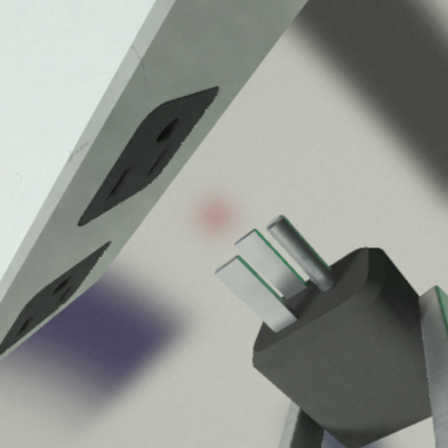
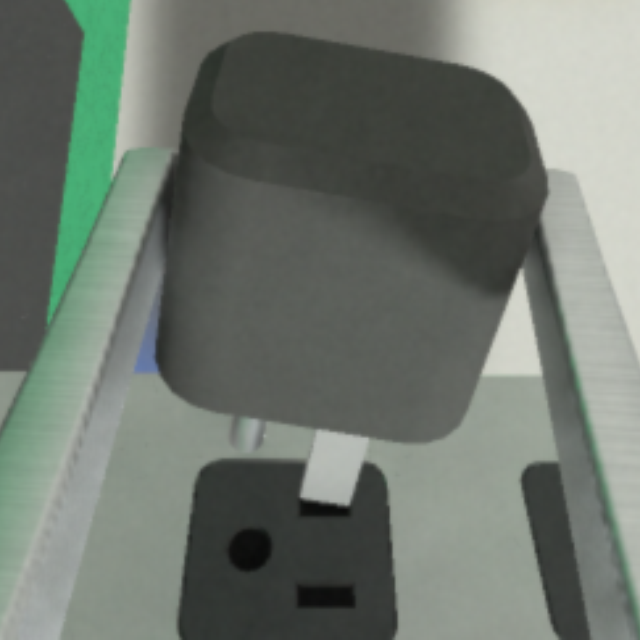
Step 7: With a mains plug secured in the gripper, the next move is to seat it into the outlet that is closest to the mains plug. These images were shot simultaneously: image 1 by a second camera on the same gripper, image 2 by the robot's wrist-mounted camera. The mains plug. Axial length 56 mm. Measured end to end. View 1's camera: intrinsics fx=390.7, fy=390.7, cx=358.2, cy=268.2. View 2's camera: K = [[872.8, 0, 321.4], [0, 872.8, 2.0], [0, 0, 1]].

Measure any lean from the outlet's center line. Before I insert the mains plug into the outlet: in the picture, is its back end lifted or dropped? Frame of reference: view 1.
Dropped

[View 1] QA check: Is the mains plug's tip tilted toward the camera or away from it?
The tip is tilted 6° toward the camera.
